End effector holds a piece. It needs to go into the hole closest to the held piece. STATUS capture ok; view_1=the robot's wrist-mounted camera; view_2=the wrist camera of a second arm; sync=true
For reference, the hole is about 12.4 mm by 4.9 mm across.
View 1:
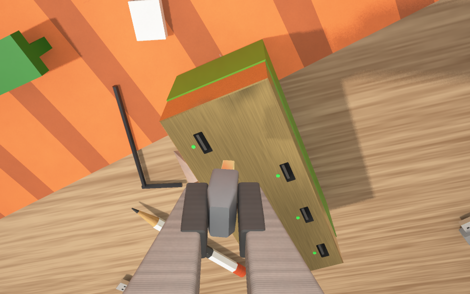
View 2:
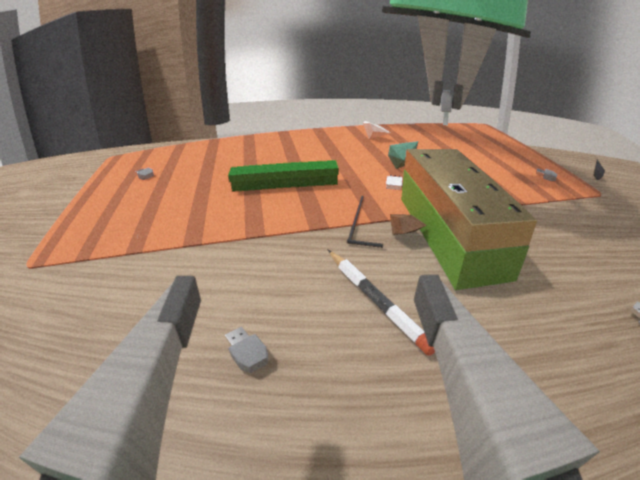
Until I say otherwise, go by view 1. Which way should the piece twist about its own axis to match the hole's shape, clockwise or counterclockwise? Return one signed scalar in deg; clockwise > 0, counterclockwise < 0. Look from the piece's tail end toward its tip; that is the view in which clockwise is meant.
-25
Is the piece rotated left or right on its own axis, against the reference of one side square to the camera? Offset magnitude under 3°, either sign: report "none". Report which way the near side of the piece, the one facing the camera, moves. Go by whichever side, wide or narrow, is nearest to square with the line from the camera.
left
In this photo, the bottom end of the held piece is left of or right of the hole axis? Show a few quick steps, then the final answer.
Tip at x=228, y=173, hole at x=203, y=143
Gap along the axis ≈ 30.4 mm
Pushed straight in, it lands at x=230, y=133
Its miss has a component of 26.4 px right
Scale that way ≈ 2.08 px/mm
Offset = 26.4 / 2.08 = 12.7 mm
Final answer: right
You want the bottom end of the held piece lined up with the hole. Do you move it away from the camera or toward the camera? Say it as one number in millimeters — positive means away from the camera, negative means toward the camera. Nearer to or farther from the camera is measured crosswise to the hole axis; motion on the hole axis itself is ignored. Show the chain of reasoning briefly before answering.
View 1: tip at x=228, y=173, hole at x=203, y=143
View 2: tip at x=445, y=124, hole at x=427, y=155
Let g be the gap along the axis, d the offset away from view 1's camera, and s the offset to the right in view 1
s ≈ 12.7 mm
In view 1 it looks 10.1 mm out along the axis: 0.56 g + 0.83 d - 0.06 s = 10.1
In view 2 it looks 30.6 mm out along the axis: 0.94 g - 0.34 d - 0.05 s = 30.6
Solving: g = 30.5 mm, d = -7.5 mm
Final answer: 7.5
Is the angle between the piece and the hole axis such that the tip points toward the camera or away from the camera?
away
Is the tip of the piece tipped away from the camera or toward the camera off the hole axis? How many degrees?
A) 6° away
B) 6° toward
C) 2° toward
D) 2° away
A
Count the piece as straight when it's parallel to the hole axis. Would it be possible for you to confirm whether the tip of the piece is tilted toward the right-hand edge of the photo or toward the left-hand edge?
It is tilted toward the right-hand edge.
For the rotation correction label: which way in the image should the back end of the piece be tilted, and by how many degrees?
Right, 4°
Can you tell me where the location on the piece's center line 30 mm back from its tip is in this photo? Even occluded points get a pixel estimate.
x=219, y=222
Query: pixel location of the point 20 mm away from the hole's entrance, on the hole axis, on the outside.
x=198, y=168
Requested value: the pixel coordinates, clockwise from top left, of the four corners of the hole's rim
x=192, y=134, x=201, y=131, x=213, y=151, x=204, y=154
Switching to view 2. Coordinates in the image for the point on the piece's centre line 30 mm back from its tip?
x=446, y=91
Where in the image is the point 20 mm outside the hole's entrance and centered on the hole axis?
x=429, y=135
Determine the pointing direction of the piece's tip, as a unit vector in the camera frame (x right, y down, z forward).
[0.04, 0.89, 0.45]
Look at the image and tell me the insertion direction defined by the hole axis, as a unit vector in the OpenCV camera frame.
[0.02, 0.83, 0.56]
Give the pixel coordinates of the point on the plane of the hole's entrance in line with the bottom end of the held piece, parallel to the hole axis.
x=441, y=155
